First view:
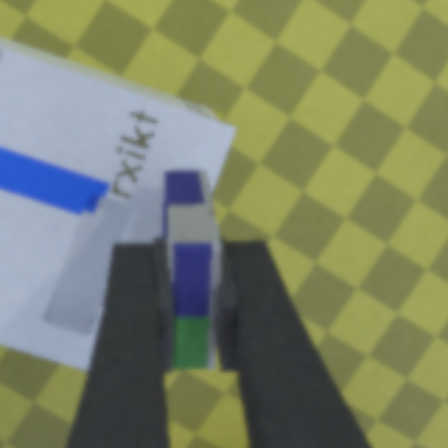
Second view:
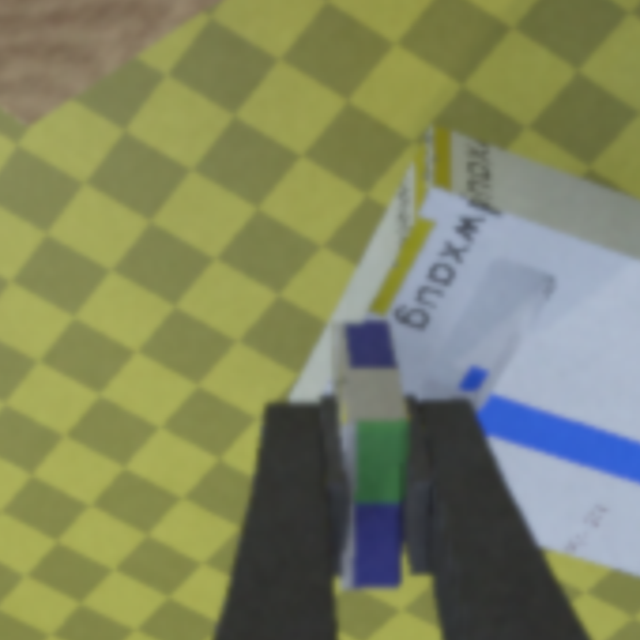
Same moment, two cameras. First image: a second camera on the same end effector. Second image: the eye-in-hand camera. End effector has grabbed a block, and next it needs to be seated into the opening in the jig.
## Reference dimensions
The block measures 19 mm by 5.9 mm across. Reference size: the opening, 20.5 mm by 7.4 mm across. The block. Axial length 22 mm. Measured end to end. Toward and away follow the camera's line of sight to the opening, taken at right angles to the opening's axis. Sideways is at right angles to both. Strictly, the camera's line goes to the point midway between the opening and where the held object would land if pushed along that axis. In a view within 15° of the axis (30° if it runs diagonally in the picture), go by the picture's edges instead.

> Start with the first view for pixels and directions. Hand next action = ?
Swing the block's back end 10° right and 10° closer to the camera, pivoting on its leading end. Roll it 21° clockwise, as seen from its back end. Move the block 14.2 mm left and 0.6 mm farther from the camera. Then push it straight in.
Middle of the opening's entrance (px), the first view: (89, 265)
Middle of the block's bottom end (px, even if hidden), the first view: (183, 228)
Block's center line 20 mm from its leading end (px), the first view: (194, 304)
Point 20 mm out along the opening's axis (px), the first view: (104, 312)
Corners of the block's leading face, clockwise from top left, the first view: (166, 171), (202, 170), (199, 283), (164, 284)
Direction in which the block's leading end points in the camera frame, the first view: [0.02, -0.36, 0.93]
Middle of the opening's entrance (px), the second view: (486, 338)
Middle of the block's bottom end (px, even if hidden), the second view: (359, 399)
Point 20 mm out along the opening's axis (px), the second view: (490, 472)
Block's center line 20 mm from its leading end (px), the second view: (373, 501)
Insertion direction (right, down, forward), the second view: [0.10, -0.55, 0.83]
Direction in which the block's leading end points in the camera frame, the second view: [0.02, -0.36, 0.93]
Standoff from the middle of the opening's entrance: 3.5 mm
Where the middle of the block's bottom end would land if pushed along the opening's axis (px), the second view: (360, 377)
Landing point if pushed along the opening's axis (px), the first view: (179, 221)
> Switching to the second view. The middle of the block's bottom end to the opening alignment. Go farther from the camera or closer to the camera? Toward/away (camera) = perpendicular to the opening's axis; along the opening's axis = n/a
Closer
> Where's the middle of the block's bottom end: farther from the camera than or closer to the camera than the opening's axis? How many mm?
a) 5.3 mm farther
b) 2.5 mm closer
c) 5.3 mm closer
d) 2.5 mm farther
a
